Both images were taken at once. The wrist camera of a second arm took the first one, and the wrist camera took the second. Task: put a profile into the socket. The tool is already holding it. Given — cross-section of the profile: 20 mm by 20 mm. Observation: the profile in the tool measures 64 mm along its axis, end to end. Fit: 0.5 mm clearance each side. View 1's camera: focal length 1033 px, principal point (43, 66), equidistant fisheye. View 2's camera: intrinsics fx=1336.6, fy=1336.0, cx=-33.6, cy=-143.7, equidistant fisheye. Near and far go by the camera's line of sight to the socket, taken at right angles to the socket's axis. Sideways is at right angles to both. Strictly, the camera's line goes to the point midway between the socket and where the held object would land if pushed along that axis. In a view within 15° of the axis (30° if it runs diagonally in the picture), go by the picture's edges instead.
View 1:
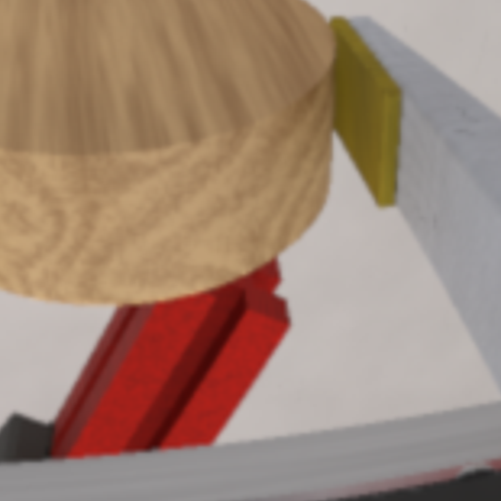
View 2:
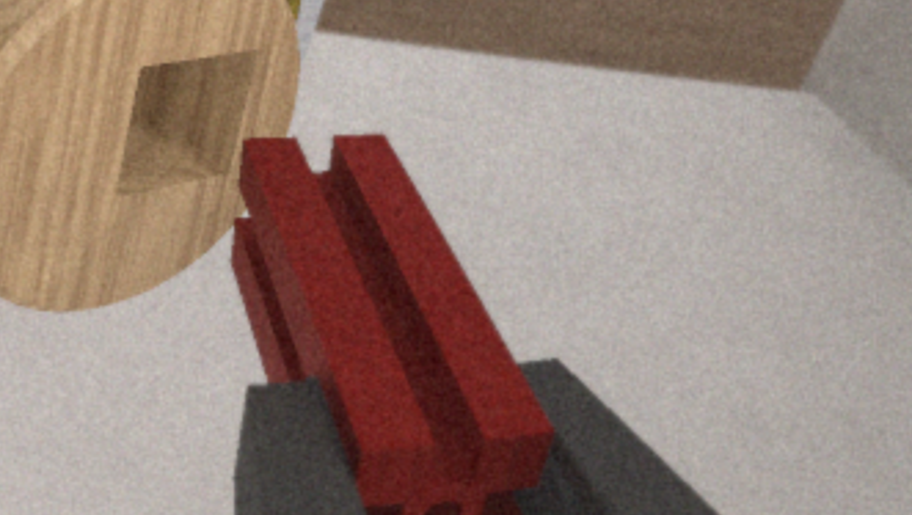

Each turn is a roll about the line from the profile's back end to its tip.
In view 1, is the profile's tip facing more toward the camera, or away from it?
Toward
